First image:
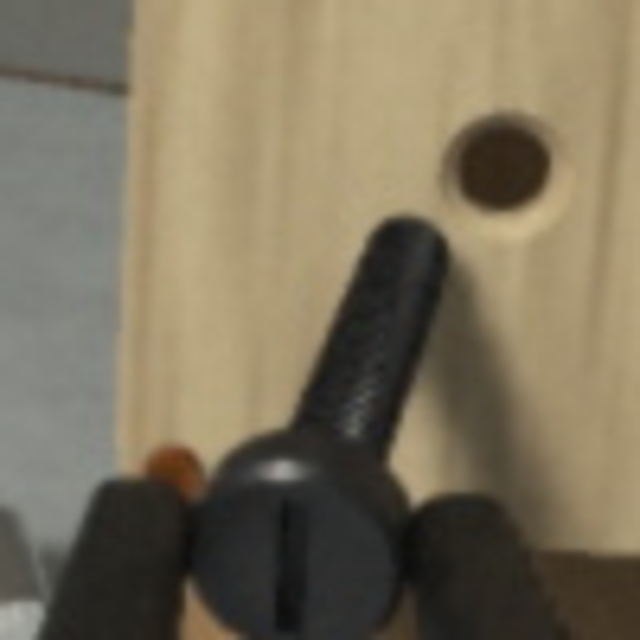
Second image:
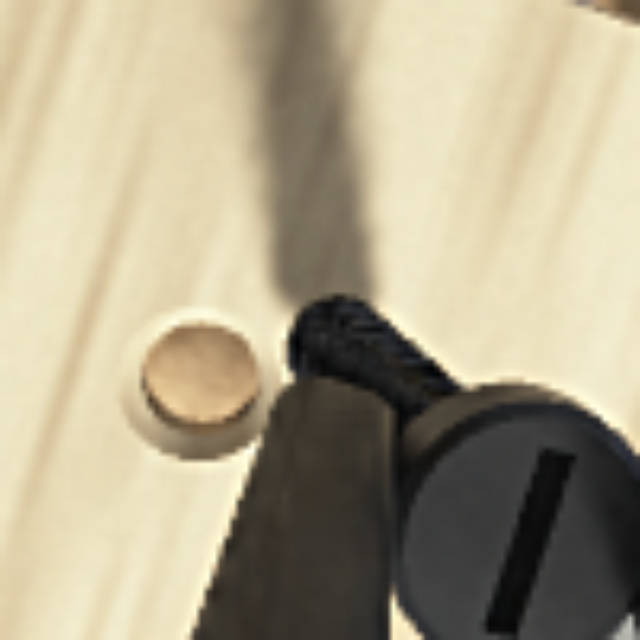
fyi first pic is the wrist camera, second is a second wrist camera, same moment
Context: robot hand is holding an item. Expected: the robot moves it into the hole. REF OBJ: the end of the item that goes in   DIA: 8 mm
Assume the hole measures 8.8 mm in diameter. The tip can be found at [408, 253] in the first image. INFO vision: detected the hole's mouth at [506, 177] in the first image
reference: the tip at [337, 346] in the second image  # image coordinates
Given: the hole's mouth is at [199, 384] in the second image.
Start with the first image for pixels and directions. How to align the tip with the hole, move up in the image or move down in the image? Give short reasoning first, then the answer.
Tip at [408, 253], hole at [506, 177]
Gap along the axis ≈ 3.2 mm
Pushed straight in, it lands at [407, 243]
Its miss has a component of 66.6 px down in the image
Scale that way ≈ 10.81 px/mm
Offset = 66.6 / 10.81 = 6.2 mm
So: Up

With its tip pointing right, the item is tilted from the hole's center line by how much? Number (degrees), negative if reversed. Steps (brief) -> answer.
Tip at [408, 253]
50 mm back along its center line: [306, 529]
If it were straight, that would be at [423, 448]
The difference has a component of 117.0 px left
At about 14.82 px/mm, that's 117.0 / 14.82 = 7.9 mm
Its back end leans asin(7.9 / 50) = 9° that way, so its tip points right
So: 9

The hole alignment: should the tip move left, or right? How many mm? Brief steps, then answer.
Tip at [408, 253], hole at [506, 177]
Gap along the axis ≈ 3.2 mm
Pushed straight in, it lands at [407, 243]
Its miss has a component of 98.3 px left
Scale that way ≈ 11.13 px/mm
Offset = 98.3 / 11.13 = 8.8 mm
So: Right, 8.8 mm

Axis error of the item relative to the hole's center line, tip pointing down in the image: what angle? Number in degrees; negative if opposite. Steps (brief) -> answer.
Tip at [408, 253]
50 mm back along its center line: [306, 529]
If it were straight, that would be at [423, 448]
The difference has a component of 86.7 px down in the image
At about 13.8 px/mm, that's 86.7 / 13.8 = 6.3 mm
Its back end leans asin(6.3 / 50) = 7° that way, so its tip points up in the image
So: -7

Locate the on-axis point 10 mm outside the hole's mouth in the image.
[514, 203]

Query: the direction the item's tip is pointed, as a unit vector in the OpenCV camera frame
[0.15, -0.40, 0.90]

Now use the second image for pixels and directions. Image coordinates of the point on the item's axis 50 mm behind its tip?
[504, 518]

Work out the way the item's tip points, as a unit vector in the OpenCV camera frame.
[-0.28, -0.15, 0.95]

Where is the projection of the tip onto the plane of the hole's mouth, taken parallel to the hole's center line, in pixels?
[337, 334]

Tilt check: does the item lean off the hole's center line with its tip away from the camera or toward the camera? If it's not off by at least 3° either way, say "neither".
Away
